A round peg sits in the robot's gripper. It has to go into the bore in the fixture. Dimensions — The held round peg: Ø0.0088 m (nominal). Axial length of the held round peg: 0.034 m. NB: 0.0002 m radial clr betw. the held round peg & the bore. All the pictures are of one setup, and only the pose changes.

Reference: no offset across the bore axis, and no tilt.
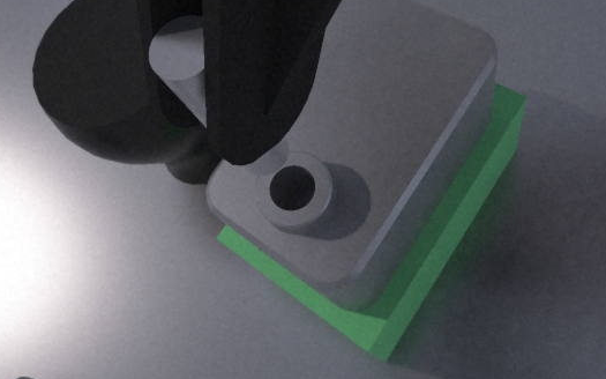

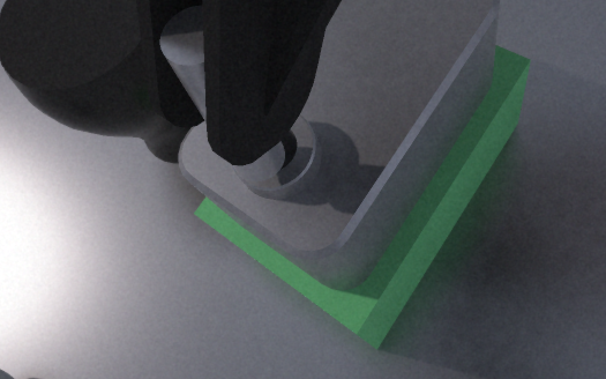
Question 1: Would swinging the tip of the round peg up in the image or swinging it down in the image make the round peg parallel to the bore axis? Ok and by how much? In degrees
4.1 degrees up
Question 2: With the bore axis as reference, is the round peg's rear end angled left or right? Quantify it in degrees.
3.3 degrees right
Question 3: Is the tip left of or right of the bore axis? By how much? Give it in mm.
1 mm left
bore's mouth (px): (271, 147)
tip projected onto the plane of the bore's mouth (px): (266, 166)
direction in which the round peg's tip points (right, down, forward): [0.22, 0.50, 0.84]

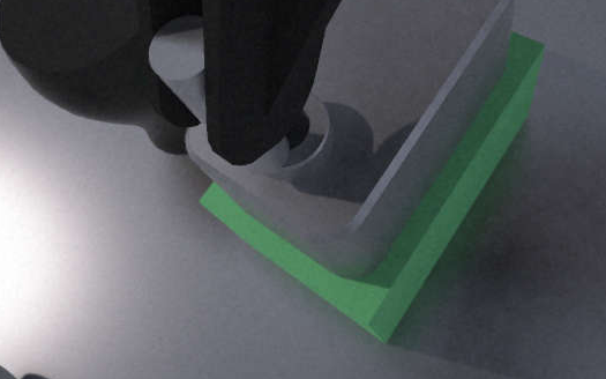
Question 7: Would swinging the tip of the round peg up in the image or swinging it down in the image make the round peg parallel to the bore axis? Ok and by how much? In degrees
0.9 degrees down
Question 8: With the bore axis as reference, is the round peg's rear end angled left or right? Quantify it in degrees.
0.7 degrees left
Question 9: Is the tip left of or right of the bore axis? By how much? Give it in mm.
3 mm left
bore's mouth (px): (283, 126)
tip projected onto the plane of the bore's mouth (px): (263, 151)
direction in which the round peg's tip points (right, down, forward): [0.28, 0.43, 0.86]

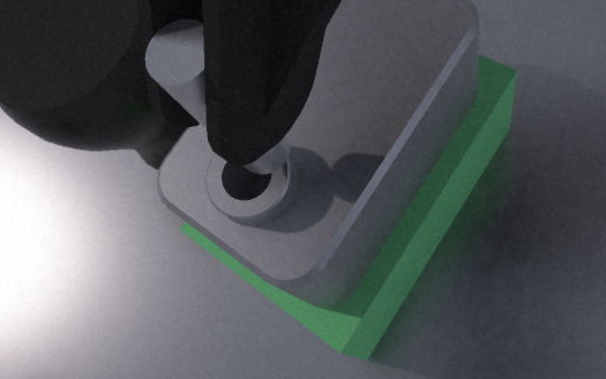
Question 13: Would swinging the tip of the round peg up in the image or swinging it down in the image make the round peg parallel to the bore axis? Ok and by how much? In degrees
0.1 degrees up
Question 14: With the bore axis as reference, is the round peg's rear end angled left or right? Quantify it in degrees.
0.0 degrees
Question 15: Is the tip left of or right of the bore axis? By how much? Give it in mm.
5 mm right
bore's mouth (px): (246, 174)
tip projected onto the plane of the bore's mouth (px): (272, 157)
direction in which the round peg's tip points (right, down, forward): [0.30, 0.40, 0.87]

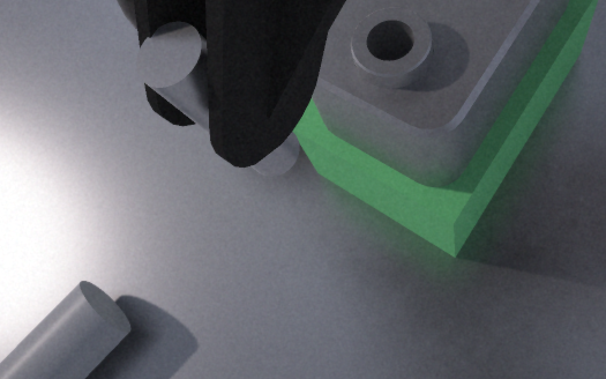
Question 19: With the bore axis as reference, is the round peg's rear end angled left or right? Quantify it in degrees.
6.1 degrees left
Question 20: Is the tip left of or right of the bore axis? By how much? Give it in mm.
26 mm left
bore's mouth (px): (390, 40)
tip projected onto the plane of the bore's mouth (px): (293, 176)
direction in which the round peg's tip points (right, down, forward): [0.38, 0.40, 0.83]

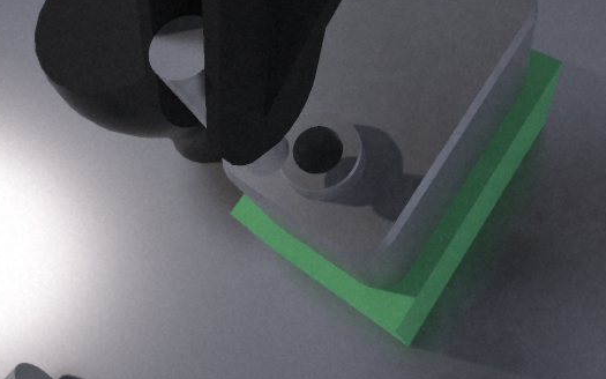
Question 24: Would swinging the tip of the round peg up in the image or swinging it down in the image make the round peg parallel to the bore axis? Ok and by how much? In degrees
0.0 degrees
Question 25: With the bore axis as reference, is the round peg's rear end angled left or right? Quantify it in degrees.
0.0 degrees
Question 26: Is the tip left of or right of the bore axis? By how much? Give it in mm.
7 mm left
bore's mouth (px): (317, 149)
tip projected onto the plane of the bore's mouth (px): (278, 169)
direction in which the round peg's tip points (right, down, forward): [0.28, 0.43, 0.86]

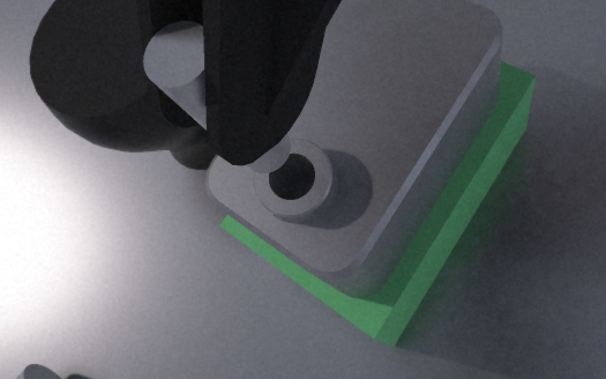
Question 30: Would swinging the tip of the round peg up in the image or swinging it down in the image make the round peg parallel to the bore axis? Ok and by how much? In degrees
0.1 degrees up
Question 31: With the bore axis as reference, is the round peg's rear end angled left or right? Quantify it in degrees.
0.1 degrees left
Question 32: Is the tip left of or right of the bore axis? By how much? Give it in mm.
0 mm
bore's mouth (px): (291, 176)
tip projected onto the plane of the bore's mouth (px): (292, 176)
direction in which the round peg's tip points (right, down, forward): [0.31, 0.39, 0.87]

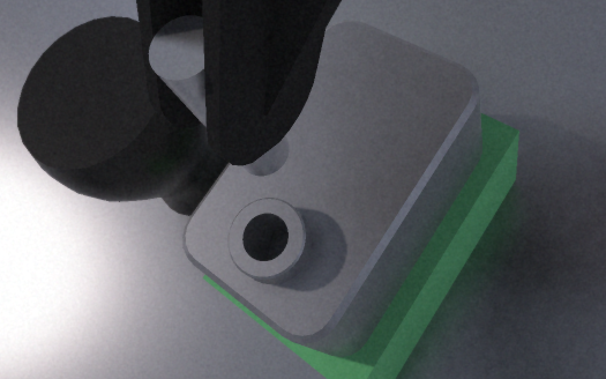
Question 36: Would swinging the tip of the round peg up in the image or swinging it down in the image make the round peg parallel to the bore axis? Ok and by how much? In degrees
0.5 degrees down
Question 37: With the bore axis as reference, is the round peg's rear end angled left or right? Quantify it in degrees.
2.6 degrees right
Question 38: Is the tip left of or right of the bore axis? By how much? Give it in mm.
6 mm right
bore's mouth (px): (265, 236)
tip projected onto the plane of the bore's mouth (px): (295, 187)
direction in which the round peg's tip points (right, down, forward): [0.28, 0.43, 0.86]
